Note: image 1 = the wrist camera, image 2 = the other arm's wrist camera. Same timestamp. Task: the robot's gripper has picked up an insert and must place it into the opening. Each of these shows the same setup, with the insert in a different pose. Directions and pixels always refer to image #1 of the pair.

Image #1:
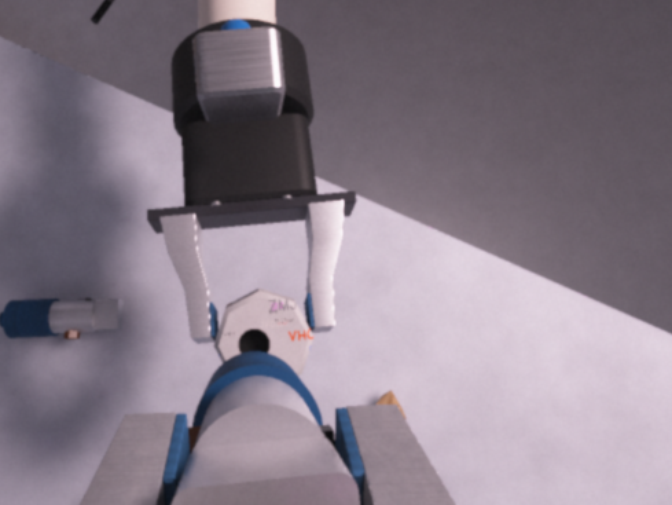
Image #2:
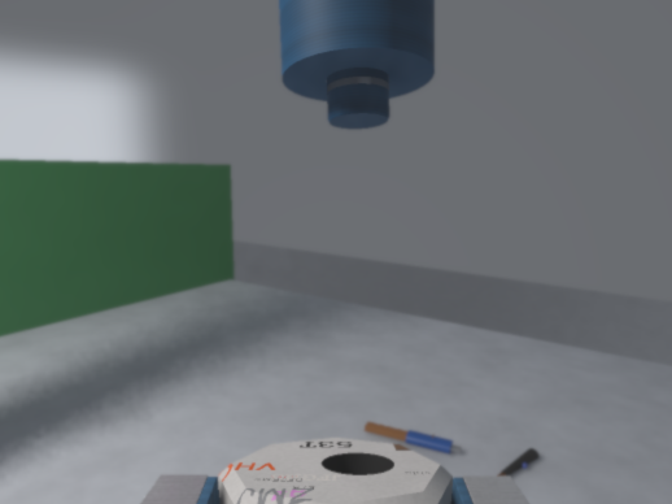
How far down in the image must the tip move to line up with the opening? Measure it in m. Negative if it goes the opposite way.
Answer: -0.0027
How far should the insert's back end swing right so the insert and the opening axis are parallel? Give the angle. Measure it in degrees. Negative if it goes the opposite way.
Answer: -1.2
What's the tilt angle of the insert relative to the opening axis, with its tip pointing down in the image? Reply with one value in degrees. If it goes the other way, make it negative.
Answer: 7.4
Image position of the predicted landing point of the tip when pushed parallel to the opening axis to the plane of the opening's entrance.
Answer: (254,350)
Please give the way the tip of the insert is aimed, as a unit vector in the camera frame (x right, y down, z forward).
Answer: [-0.03, 0.15, 0.99]

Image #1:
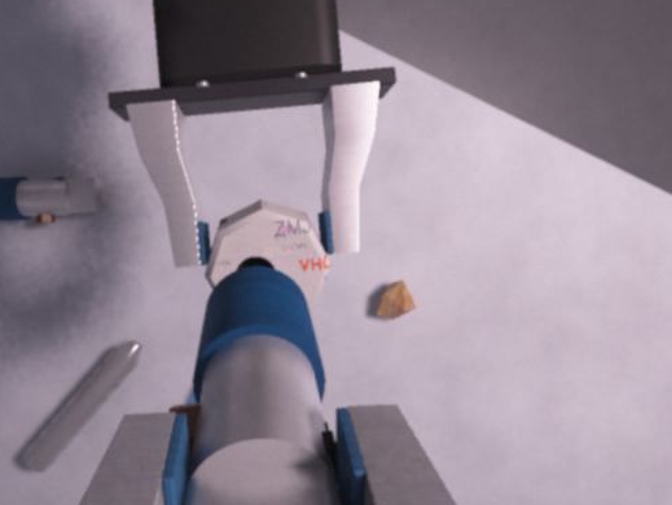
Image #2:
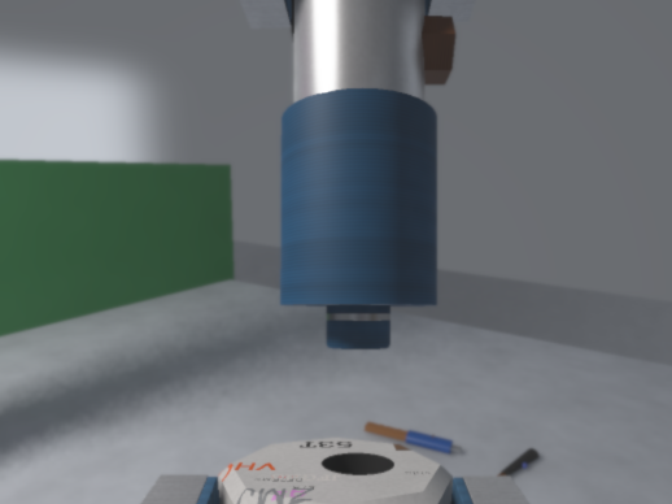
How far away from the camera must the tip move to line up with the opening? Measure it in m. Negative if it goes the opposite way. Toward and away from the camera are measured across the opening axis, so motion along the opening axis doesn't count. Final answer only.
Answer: 0.0000
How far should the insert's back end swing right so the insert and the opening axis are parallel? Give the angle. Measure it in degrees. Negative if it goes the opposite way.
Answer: 0.0
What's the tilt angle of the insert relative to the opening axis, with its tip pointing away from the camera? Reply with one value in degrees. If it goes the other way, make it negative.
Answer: 0.0
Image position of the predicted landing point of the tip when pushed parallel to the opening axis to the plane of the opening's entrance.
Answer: (255,275)
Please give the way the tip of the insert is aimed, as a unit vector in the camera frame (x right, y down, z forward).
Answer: [-0.02, -0.29, 0.96]

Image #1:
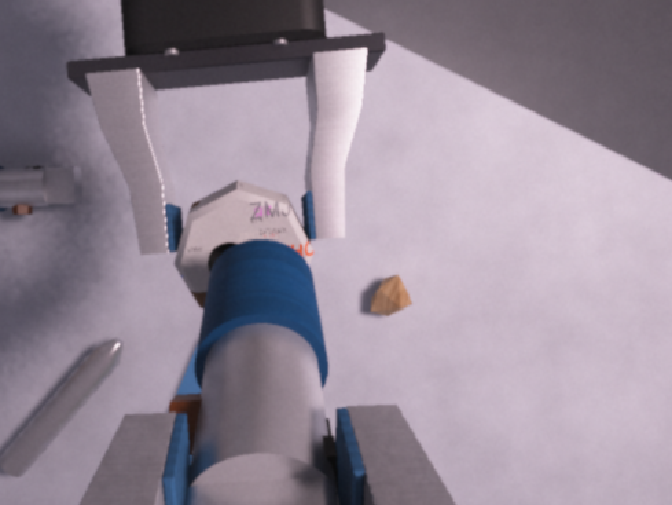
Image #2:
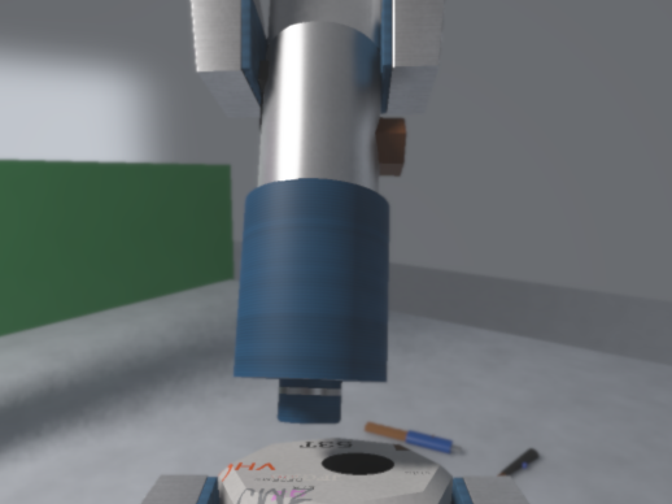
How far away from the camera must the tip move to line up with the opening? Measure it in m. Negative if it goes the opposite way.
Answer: 0.0005
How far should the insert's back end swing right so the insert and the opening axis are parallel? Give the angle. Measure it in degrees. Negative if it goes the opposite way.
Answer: 0.8
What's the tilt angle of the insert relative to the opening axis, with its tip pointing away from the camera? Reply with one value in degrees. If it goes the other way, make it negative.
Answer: -8.8
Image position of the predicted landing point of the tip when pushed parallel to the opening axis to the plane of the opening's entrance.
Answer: (260,262)
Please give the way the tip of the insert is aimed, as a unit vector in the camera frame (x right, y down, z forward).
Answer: [0.00, -0.43, 0.90]

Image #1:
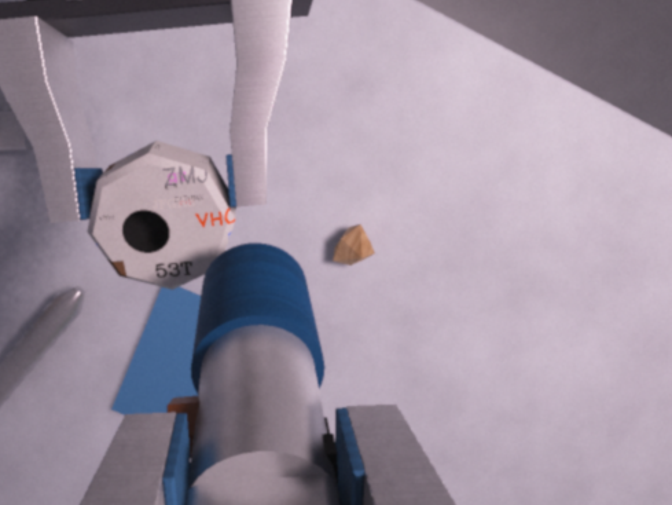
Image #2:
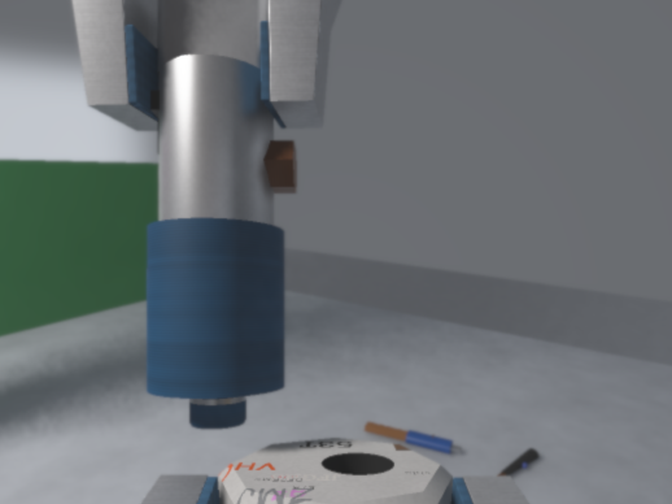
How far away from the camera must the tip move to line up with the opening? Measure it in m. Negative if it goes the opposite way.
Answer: -0.0061
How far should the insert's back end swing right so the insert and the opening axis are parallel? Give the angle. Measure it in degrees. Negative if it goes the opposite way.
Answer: -0.4
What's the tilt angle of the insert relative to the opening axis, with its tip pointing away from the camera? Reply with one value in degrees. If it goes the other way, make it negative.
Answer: 0.1
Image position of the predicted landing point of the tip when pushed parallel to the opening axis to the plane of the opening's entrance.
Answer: (253,269)
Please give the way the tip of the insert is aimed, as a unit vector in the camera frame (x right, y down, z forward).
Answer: [-0.03, -0.41, 0.91]

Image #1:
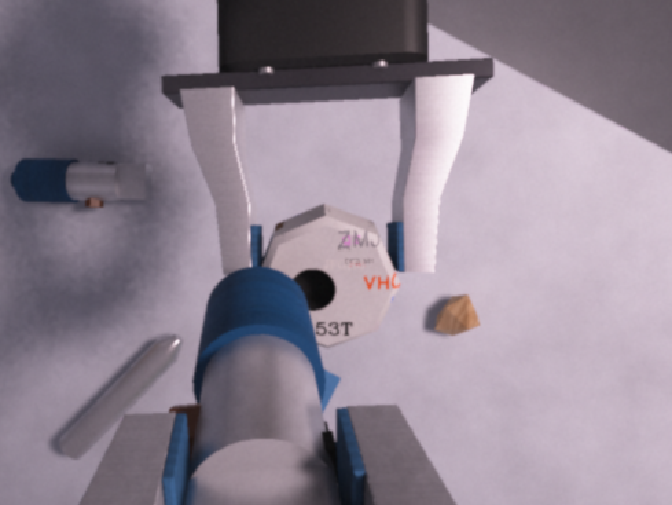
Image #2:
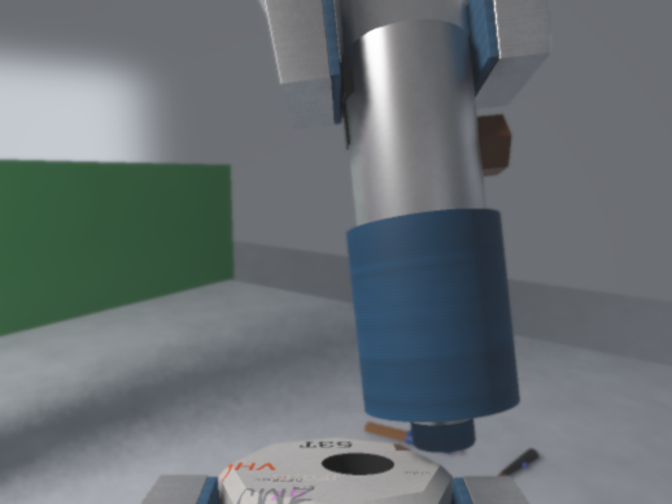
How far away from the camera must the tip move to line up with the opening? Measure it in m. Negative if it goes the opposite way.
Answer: -0.0047
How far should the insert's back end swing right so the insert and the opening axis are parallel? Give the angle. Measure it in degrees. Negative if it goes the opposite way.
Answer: -6.1
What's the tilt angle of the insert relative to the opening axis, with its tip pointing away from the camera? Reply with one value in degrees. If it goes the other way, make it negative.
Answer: 1.7
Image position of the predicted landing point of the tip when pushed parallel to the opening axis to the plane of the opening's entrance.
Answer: (257,298)
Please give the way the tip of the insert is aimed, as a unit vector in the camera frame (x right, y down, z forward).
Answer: [-0.02, -0.29, 0.96]
